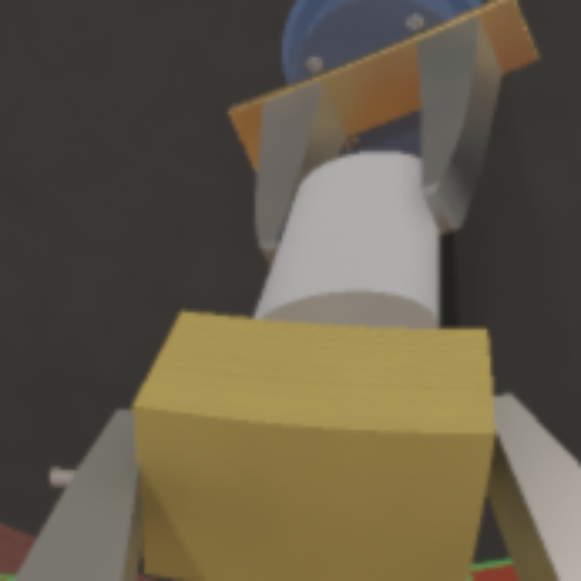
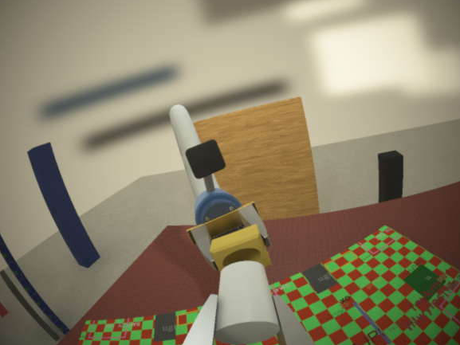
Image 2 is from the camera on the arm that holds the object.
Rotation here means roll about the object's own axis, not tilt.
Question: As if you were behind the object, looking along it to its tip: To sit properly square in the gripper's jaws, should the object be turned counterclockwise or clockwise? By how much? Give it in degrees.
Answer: 13° clockwise

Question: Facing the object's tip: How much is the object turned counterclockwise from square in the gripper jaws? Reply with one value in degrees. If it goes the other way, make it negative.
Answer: -13

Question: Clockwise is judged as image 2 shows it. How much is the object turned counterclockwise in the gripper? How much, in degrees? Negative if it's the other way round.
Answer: 13

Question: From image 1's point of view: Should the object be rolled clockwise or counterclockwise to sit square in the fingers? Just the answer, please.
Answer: Counterclockwise
